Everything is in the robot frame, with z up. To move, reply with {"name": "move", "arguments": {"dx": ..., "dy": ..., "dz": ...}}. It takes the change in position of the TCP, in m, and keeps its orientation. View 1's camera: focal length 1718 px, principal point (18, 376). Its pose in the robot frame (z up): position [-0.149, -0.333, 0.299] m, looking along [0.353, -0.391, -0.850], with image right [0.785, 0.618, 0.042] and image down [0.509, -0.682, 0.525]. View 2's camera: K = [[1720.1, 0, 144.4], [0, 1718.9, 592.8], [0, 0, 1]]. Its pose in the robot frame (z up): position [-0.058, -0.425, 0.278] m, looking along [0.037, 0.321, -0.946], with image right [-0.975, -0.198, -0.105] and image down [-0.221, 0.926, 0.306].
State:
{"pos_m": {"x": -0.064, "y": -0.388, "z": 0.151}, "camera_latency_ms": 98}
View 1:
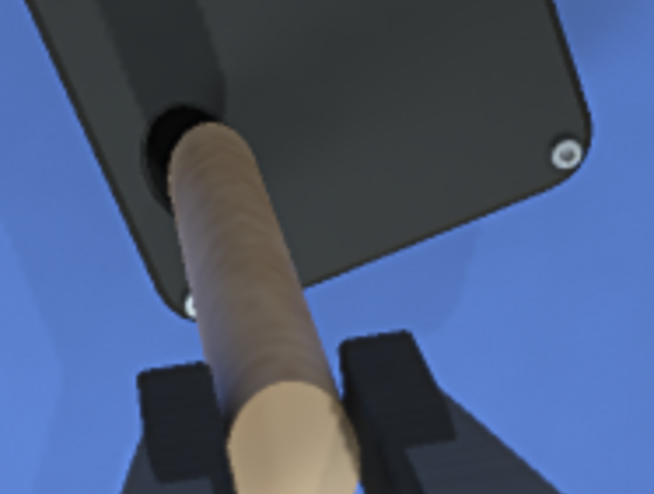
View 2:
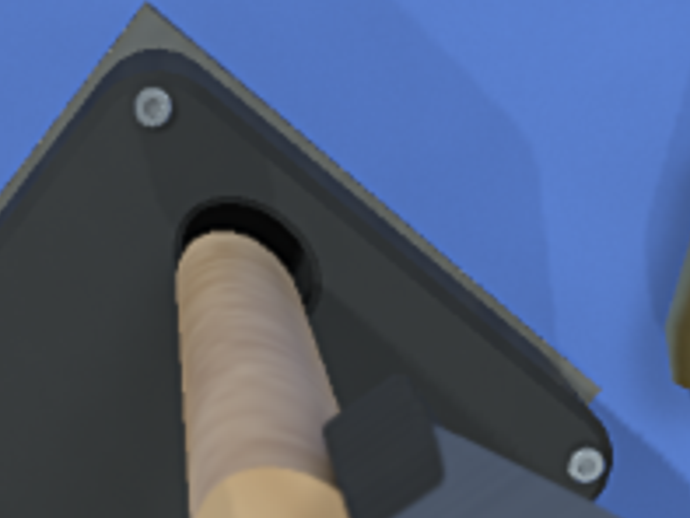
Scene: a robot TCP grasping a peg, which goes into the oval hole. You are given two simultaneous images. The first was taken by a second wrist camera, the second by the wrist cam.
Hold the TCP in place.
{"name": "move", "arguments": {"dx": 0.000, "dy": 0.000, "dz": 0.000}}

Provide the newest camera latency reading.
98 ms

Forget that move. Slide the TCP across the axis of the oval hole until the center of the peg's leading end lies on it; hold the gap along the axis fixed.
{"name": "move", "arguments": {"dx": -0.001, "dy": -0.002, "dz": 0.000}}
